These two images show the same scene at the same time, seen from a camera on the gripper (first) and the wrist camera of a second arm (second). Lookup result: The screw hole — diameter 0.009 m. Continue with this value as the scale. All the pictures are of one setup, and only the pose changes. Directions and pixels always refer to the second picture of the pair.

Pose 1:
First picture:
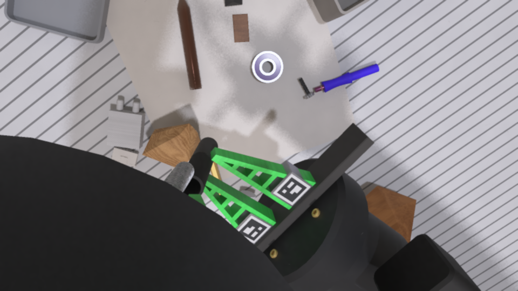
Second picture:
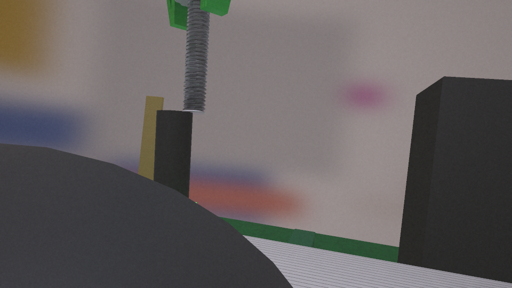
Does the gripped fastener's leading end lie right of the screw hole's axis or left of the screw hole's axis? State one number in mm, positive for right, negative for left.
6
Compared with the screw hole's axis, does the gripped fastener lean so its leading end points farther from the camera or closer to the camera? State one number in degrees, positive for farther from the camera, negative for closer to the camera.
-2
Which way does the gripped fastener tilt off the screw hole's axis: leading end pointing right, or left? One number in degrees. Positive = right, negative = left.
0
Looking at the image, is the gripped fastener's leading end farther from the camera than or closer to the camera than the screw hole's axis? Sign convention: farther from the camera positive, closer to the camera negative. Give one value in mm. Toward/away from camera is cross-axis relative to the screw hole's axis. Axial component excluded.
5

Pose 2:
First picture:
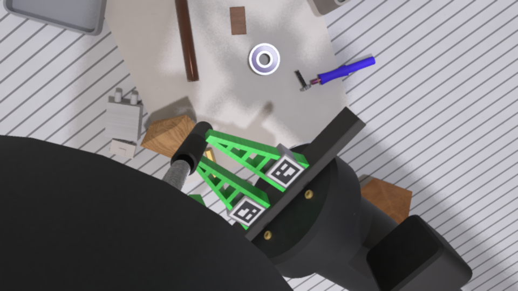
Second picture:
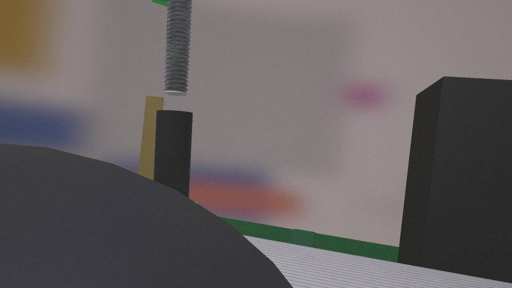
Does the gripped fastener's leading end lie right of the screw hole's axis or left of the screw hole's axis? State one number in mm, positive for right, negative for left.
0
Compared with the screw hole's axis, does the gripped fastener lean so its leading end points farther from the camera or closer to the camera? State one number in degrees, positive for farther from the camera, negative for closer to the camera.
0
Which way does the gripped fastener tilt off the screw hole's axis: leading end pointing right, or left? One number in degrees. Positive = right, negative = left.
0
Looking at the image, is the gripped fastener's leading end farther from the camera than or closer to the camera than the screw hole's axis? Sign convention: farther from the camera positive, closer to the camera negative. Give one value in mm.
0

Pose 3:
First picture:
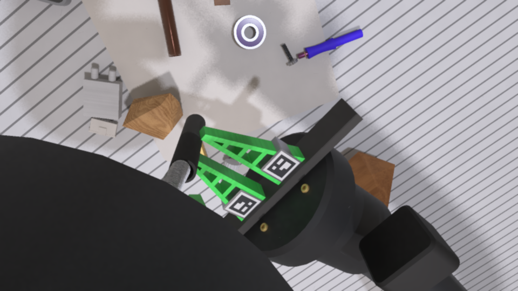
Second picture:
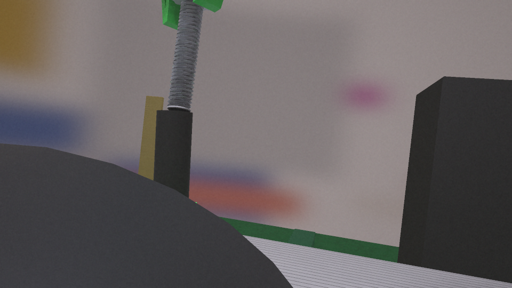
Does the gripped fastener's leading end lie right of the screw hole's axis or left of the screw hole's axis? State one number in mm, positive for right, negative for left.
1
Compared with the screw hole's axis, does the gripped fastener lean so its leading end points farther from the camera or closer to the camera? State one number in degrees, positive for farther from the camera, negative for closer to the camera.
-6
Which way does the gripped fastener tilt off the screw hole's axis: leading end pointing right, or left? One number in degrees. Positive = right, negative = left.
-4
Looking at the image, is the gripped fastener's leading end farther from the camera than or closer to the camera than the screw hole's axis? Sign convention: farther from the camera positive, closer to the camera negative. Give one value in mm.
1

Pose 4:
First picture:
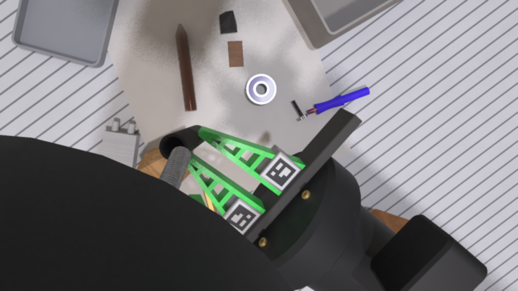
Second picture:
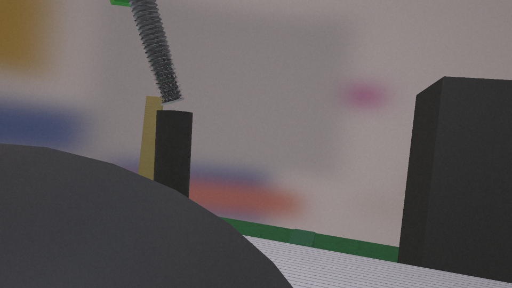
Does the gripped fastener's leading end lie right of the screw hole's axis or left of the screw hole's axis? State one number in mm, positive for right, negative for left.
-1
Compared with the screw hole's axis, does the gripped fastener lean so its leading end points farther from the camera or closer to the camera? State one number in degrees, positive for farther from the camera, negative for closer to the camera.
8
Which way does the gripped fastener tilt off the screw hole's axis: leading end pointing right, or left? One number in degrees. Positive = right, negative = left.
19
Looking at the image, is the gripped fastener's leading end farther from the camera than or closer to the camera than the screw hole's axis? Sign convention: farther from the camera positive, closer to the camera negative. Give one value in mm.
-5
